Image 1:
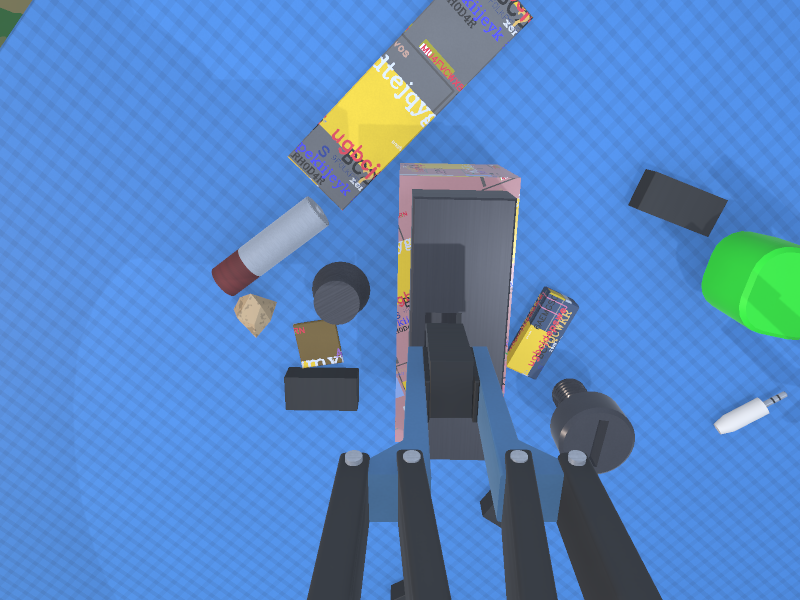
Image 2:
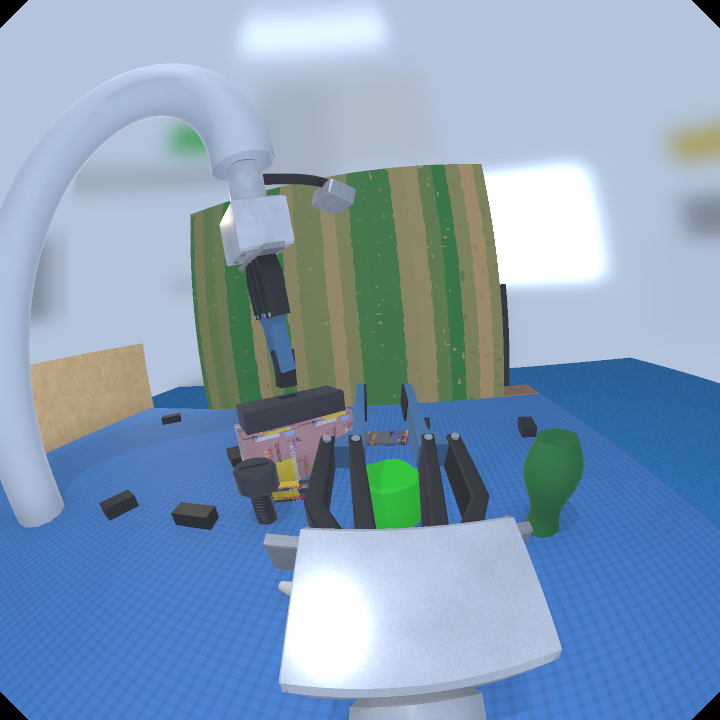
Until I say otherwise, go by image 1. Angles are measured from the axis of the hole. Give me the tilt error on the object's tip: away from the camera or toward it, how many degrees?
Away from the camera, 2°

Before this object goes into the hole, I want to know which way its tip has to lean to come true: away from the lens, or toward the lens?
Toward the lens
